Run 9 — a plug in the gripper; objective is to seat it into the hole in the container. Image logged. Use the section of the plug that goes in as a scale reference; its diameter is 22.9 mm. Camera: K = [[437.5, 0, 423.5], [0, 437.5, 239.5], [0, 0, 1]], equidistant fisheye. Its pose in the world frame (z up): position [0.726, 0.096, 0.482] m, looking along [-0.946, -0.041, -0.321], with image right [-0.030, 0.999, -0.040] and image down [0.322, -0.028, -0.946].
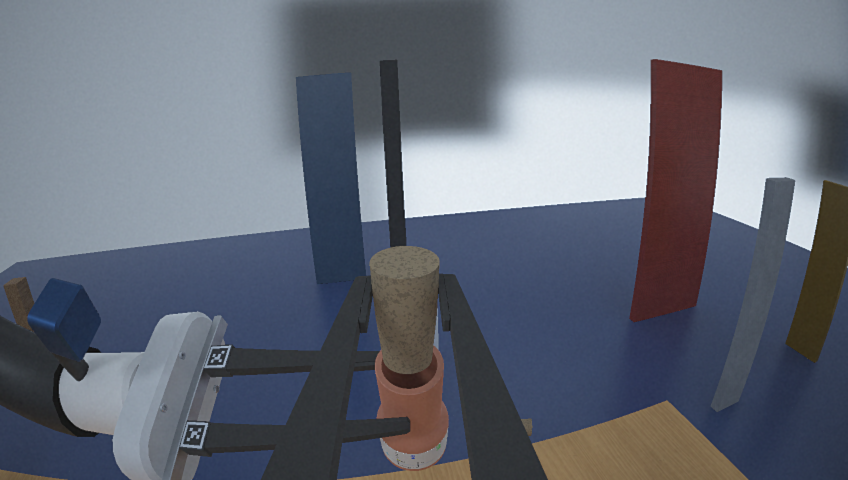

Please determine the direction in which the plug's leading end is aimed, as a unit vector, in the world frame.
[-0.11, -0.04, -0.99]
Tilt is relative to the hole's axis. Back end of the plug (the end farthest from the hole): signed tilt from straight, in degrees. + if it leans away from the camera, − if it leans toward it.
17°
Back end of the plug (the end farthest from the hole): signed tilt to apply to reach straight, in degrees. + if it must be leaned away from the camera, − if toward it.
-17°
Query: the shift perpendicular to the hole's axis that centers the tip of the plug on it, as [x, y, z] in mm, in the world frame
[-3.3, 0.2, 1.4]
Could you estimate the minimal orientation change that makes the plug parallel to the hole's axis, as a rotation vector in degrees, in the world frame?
[-1, 17, -1]
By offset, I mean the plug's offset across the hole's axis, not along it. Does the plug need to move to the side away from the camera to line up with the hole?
Yes
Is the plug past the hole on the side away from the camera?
No
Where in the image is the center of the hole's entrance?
(409, 364)
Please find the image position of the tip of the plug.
(407, 357)
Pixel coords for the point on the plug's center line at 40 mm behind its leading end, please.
(404, 270)
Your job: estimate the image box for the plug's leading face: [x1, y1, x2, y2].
[383, 342, 431, 373]
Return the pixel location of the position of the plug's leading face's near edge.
(408, 373)
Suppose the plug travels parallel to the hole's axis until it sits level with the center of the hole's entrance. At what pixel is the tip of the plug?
(408, 371)
